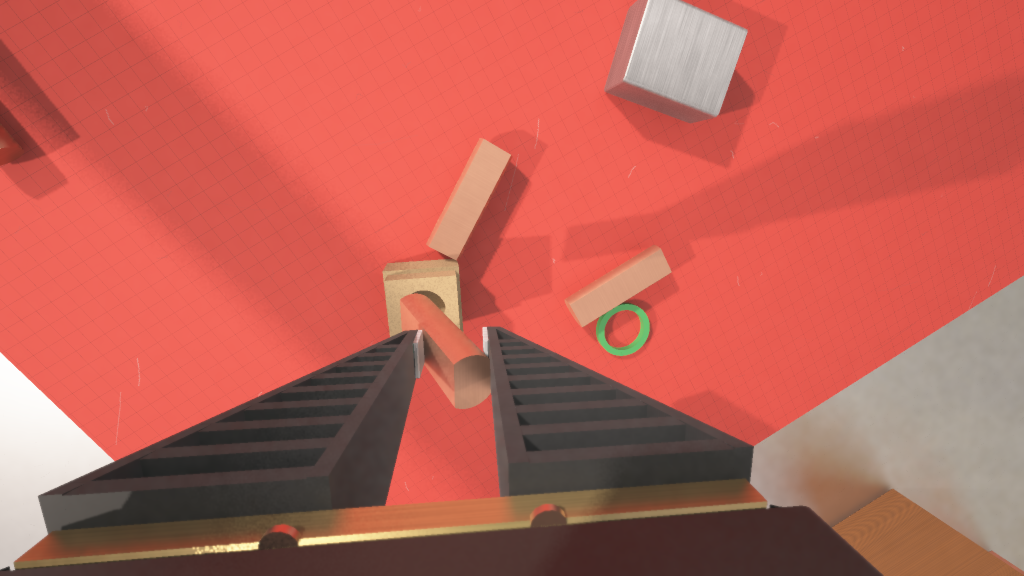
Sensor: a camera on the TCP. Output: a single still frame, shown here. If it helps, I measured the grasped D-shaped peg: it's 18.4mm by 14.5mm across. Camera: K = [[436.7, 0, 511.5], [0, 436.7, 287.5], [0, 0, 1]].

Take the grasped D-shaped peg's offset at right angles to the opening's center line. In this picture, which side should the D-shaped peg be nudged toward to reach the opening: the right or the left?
It should be nudged toward the right.
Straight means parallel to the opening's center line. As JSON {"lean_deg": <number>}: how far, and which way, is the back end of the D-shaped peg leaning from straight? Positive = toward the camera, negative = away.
{"lean_deg": -4}
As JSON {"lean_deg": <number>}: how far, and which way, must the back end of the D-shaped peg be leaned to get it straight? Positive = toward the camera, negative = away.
{"lean_deg": 4}
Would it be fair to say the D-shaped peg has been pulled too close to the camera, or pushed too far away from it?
pulled
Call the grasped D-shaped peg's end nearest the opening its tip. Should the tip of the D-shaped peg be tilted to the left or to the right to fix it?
The tip should be tilted to the right.
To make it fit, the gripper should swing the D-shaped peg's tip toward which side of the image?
Right
